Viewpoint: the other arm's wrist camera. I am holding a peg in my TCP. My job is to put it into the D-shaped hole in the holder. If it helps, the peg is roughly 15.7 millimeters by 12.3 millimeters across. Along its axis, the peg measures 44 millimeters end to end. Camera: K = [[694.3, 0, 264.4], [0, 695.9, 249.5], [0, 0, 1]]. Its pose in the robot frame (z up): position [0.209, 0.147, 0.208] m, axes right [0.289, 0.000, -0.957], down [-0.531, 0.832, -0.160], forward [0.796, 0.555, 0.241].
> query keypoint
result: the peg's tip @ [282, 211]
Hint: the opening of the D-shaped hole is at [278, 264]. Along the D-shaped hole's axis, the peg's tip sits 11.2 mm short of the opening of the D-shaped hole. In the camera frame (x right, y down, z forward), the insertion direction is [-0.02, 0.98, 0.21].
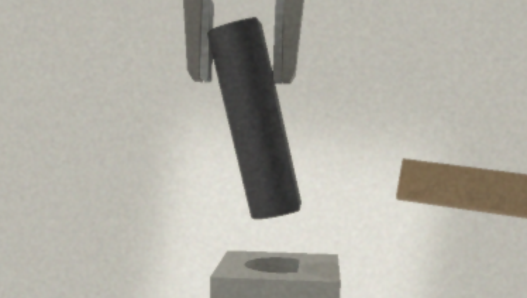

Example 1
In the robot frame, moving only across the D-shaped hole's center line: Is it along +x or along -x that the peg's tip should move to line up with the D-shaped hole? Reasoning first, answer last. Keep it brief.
Move right ≈ -0.6 mm, along [0.26, 0.01, -0.97]
Move farther from the camera ≈ -8.4 mm, along [0.90, 0.37, 0.24]
x: -0.6 × 0.26 + -8.4 × 0.9 = -7.7 mm
Answer: -x

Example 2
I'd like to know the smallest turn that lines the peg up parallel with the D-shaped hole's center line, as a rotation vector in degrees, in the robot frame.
[13, 5, 3]

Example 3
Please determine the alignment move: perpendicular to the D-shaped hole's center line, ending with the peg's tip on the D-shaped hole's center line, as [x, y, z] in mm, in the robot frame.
[-7.7, -3.1, -1.4]

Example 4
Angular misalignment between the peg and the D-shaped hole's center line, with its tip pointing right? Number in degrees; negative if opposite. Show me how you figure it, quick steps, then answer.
Tip at [282, 211]
30 mm back along its center line: [254, 85]
If it were straight, that would be at [286, 82]
The difference has a component of 31.8 px left
At about 4.33 px/mm, that's 31.8 / 4.33 = 7.3 mm
Its back end leans asin(7.3 / 30) = 14° that way, so its tip points right
Answer: 14

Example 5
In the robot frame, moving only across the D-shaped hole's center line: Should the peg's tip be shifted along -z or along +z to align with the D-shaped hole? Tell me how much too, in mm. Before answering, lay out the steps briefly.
Move right ≈ -0.6 mm, along [0.26, 0.01, -0.97]
Move farther from the camera ≈ -8.4 mm, along [0.90, 0.37, 0.24]
z: -0.6 × -0.97 + -8.4 × 0.24 = -1.4 mm
Answer: 1.4 mm -z

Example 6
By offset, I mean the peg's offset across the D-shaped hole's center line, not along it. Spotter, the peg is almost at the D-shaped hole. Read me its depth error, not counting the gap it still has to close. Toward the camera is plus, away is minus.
-8.4 mm

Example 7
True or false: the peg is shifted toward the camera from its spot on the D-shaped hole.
False

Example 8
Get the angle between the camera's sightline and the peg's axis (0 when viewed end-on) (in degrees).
82

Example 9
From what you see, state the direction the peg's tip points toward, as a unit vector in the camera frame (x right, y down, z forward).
[0.23, 0.96, 0.19]
